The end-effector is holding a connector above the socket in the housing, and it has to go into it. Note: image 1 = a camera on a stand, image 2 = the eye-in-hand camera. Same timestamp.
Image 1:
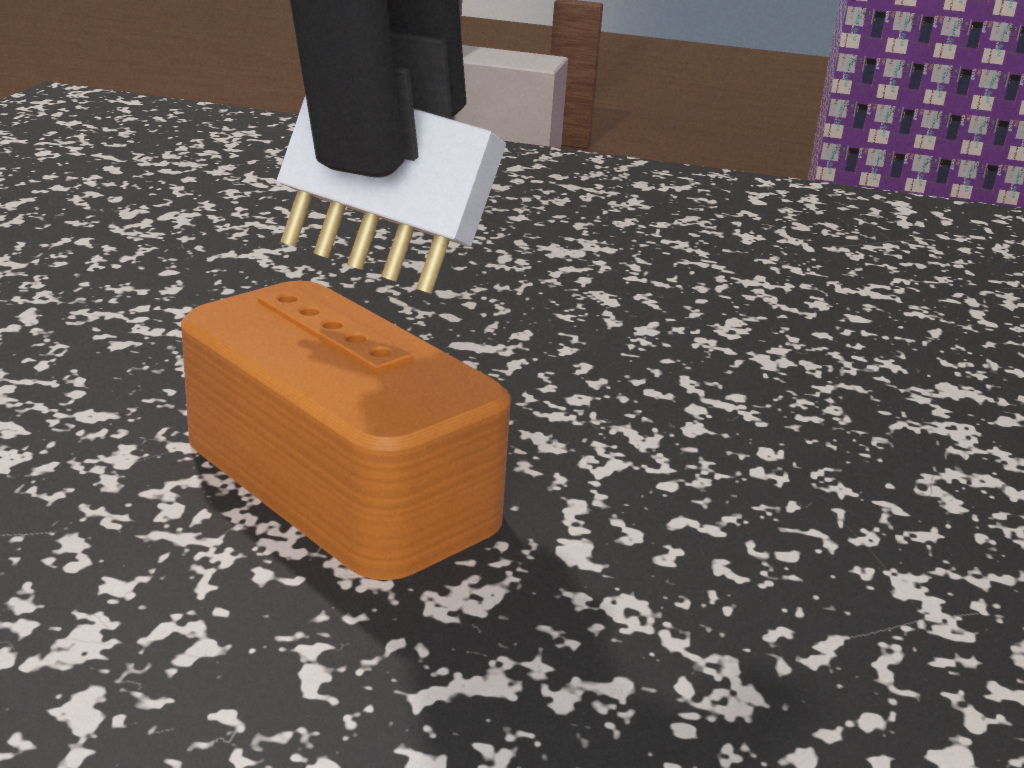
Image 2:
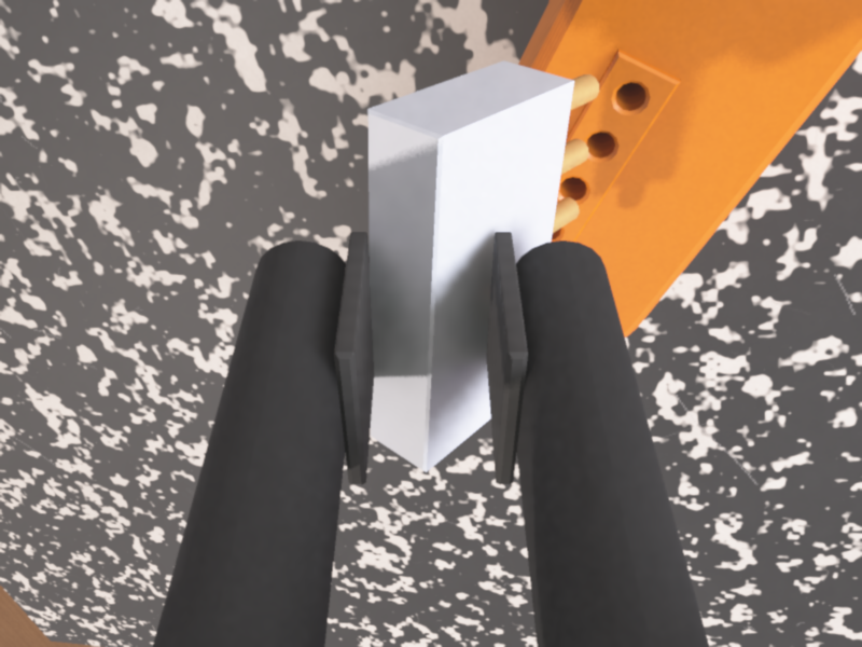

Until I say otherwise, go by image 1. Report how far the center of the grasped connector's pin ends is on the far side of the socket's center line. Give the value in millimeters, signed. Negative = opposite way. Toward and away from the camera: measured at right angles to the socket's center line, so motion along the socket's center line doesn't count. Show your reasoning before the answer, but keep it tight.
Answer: Image 1: leading end at (354, 267), socket at (332, 323)
Image 2: leading end at (568, 208), socket at (573, 190)
Let g be the gap along the axis, d the offset away from image 1's camera, and s the offset to the right in image 1
s ≈ 4.4 mm
In image 1 it looks 11.3 mm out along the axis: 0.9 g + 0.43 d = 11.3
In image 2 it looks -0.3 mm across the axis (right is positive): -0.86 d - 0.51 s = -0.3
Solving: g = 13.6 mm, d = -2.3 mm
Final answer: -2.3
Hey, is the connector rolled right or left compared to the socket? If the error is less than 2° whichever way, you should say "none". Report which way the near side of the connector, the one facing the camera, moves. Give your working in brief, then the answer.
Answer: Across its leading end, its midline runs from (281, 242) to (430, 293)
Matched to the socket, that would run from (302, 249) to (411, 286)
So it's rolled about 22° right
Final answer: Right
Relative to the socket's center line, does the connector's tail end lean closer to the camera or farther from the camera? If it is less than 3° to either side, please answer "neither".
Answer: Farther
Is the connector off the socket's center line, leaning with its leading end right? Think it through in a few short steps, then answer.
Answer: Leading end at (354, 267)
10 mm back along its center line: (370, 219)
If it were straight, that would be at (354, 220)
The difference has a component of 16.3 px right
At about 5.09 px/mm, that's 16.3 / 5.09 = 3.2 mm
Its tail end leans asin(3.2 / 10) = 19° that way, so its leading end points left
Final answer: No
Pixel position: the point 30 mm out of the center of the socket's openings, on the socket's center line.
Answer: (331, 184)
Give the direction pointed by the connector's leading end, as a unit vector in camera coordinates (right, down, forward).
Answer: [-0.33, 0.94, 0.04]
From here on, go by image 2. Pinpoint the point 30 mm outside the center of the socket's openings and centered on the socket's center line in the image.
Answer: (557, 316)
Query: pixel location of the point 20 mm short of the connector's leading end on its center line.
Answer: (475, 266)
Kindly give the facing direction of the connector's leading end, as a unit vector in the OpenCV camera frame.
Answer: [0.65, -0.42, 0.64]
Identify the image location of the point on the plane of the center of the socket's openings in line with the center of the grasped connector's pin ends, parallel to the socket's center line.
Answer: (574, 160)
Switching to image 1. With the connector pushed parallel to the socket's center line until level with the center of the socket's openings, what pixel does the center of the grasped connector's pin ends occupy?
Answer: (354, 328)
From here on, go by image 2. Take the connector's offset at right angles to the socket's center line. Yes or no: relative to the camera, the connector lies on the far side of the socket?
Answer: No
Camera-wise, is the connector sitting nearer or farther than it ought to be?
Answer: nearer
